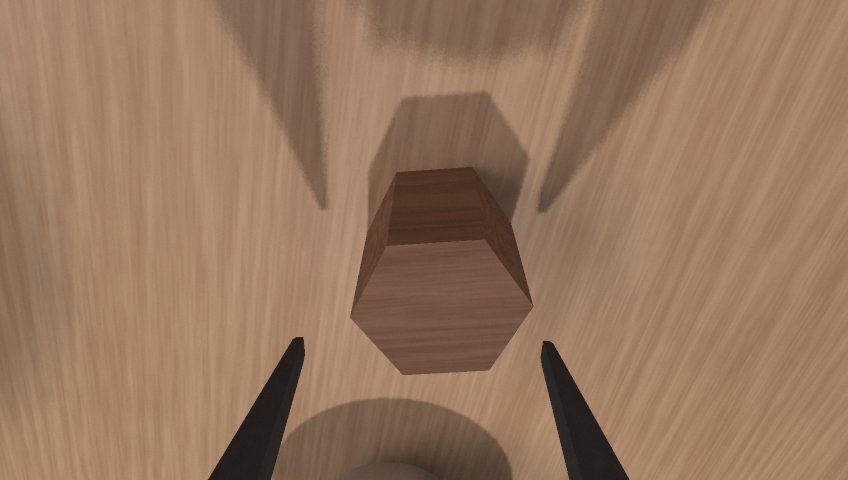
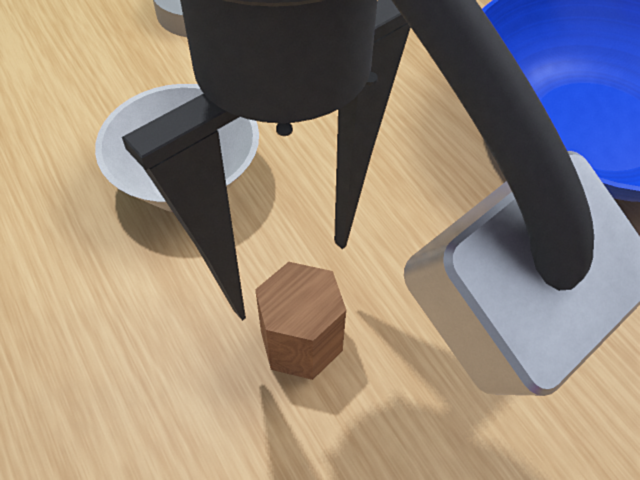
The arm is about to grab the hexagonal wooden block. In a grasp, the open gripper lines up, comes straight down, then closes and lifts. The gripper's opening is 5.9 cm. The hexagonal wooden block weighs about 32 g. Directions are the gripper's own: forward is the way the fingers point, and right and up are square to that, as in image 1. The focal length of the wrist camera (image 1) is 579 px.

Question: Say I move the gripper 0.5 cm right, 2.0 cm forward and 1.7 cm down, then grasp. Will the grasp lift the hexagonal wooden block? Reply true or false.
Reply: false

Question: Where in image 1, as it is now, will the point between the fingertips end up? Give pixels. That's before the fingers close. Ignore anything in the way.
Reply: [438, 350]

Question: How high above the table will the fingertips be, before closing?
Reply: 2.3 cm
